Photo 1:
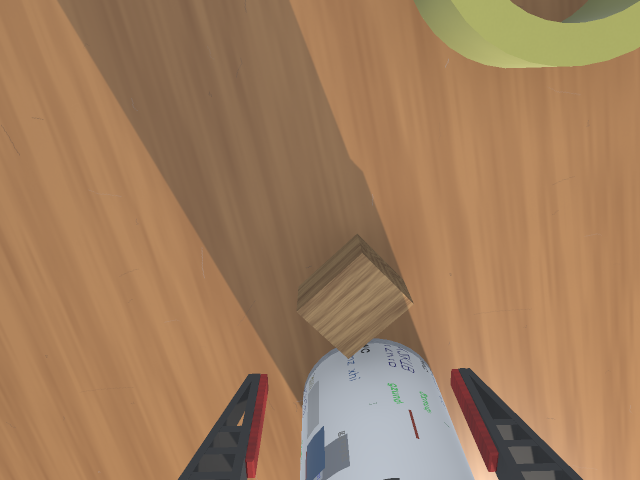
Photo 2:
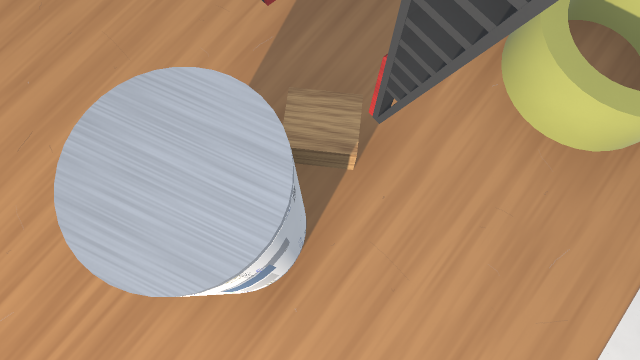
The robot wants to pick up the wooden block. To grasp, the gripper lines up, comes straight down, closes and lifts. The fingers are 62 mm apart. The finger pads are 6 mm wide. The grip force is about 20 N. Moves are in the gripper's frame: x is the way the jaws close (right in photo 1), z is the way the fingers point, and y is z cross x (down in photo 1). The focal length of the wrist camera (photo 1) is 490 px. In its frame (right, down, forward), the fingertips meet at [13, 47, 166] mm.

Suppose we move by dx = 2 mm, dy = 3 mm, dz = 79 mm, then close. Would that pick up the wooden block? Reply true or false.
true
